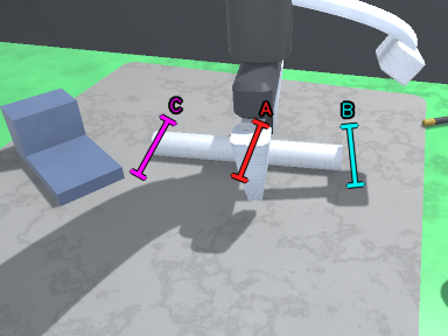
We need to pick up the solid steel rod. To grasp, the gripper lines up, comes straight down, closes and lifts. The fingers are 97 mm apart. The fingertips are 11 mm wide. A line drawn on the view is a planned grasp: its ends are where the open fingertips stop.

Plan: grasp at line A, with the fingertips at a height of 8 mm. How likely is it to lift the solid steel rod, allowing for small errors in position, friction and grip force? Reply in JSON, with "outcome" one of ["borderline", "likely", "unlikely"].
{"outcome": "likely"}
